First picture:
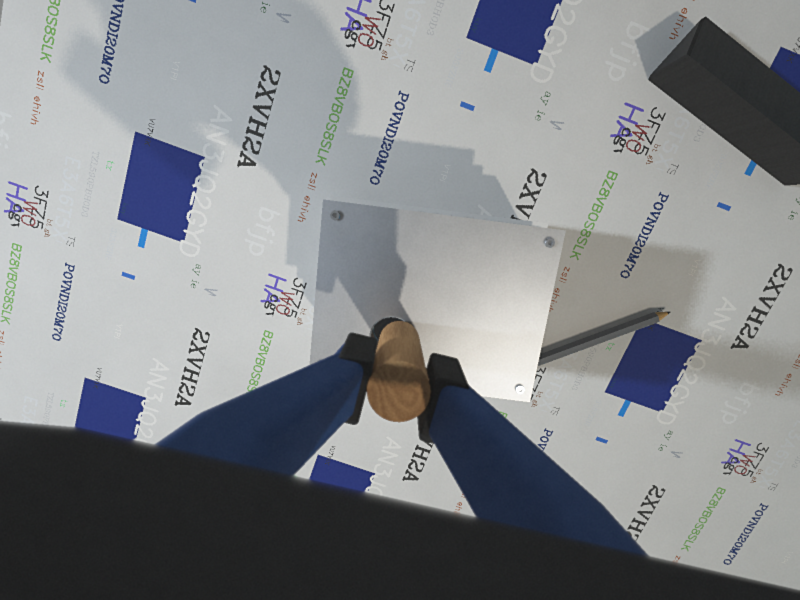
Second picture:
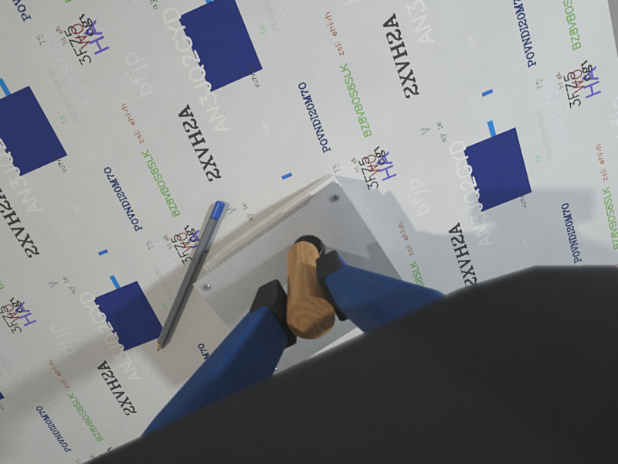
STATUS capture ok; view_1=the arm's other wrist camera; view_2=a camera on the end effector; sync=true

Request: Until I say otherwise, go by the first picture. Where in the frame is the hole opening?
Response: [391, 337]
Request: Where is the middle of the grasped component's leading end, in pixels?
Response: [399, 340]
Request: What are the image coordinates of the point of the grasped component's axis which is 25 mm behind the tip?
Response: [399, 356]
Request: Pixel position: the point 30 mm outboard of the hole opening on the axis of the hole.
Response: [388, 363]
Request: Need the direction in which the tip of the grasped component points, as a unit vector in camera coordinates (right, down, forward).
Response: [0.00, -0.12, 0.99]
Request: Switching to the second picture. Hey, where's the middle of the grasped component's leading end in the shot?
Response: [303, 256]
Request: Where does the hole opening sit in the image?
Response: [308, 251]
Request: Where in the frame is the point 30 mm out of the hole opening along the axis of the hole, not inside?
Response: [309, 269]
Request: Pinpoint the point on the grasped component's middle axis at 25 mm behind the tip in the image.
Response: [305, 275]
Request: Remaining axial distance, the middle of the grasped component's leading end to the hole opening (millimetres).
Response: 2.7 mm
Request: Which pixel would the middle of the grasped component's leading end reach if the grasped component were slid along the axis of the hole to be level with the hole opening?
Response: [303, 254]
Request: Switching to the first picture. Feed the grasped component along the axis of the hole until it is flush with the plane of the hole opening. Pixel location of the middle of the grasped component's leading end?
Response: [399, 338]
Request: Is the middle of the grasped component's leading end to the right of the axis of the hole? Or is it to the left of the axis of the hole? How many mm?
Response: right, 3.5 mm
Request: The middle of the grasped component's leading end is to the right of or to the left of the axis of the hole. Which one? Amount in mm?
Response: right, 3.5 mm
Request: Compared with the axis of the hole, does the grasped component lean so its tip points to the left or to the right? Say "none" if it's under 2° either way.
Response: none
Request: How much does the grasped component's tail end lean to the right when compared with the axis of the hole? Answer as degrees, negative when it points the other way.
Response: 0
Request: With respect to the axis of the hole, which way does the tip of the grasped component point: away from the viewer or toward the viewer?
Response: away
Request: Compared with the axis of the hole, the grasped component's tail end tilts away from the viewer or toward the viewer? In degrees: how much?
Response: toward, 5°
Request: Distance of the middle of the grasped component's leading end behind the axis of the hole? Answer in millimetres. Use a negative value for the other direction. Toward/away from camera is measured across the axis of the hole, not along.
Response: 0.2
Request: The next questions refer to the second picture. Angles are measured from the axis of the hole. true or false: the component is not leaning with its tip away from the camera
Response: true
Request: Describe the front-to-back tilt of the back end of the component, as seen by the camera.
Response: Leaning away from the camera
